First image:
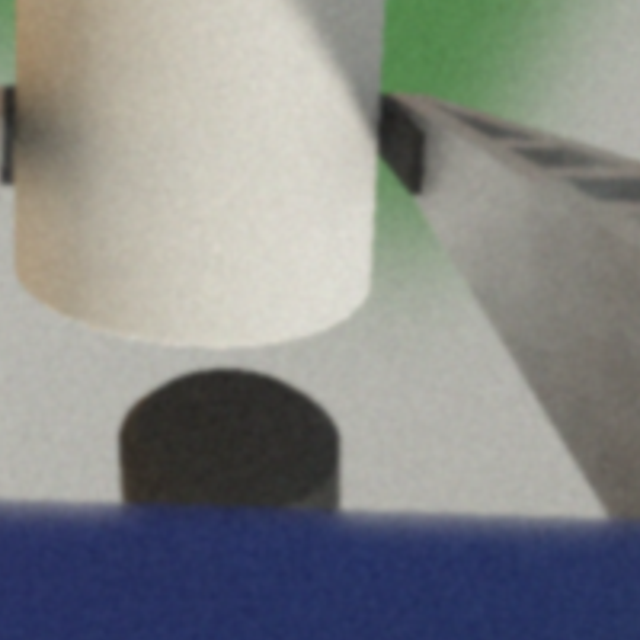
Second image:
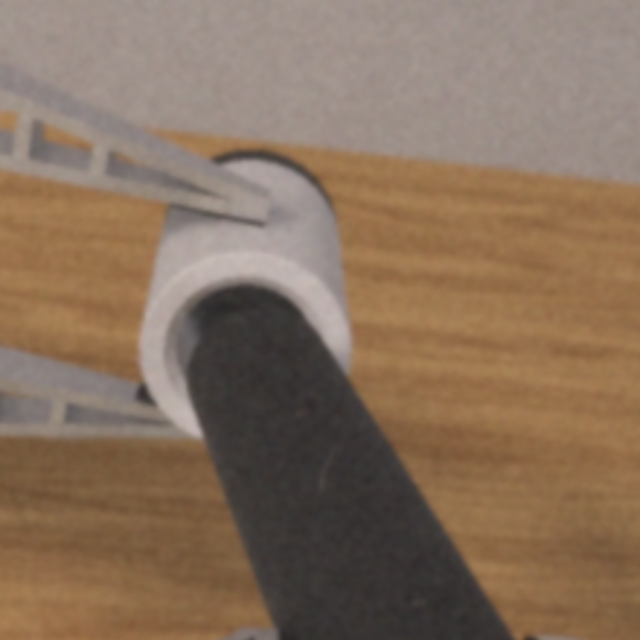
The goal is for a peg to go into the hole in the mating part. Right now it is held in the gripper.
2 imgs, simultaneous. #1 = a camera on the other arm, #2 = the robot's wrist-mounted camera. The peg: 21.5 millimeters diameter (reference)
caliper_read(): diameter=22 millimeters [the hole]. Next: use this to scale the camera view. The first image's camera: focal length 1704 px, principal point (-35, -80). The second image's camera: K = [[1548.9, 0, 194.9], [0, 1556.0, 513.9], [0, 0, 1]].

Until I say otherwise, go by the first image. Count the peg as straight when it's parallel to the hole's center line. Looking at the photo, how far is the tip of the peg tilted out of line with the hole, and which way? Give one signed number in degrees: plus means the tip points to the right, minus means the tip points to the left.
-3°
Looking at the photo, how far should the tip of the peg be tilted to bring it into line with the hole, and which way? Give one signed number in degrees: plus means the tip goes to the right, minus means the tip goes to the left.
3°
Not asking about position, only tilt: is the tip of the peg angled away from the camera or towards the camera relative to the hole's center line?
towards
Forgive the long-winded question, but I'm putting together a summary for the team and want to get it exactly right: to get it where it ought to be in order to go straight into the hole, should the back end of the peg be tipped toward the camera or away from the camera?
Toward
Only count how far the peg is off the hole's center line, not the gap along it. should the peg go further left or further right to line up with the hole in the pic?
further left
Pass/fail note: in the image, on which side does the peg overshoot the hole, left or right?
Right
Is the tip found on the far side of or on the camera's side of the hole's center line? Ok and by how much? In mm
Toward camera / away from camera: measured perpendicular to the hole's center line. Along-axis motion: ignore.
far side, 1.6 mm
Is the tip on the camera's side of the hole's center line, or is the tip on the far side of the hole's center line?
far side
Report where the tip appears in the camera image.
(227, 422)
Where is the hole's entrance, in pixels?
(189, 271)
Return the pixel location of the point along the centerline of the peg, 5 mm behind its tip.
(229, 464)
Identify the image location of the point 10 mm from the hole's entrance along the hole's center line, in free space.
(186, 369)
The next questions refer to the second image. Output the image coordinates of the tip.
(256, 371)
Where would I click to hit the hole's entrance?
(245, 354)
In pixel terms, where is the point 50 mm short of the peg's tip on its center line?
(331, 522)
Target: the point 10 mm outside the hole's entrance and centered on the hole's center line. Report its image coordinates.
(244, 380)
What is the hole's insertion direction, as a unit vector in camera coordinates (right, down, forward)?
[0.04, -0.48, 0.88]
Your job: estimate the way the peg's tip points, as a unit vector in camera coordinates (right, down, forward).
[-0.14, -0.43, 0.89]
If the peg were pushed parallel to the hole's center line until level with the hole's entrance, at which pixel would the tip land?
(257, 331)
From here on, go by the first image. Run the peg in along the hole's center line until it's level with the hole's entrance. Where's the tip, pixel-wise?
(233, 267)
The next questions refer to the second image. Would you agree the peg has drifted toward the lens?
Yes
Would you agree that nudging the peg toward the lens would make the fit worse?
Yes
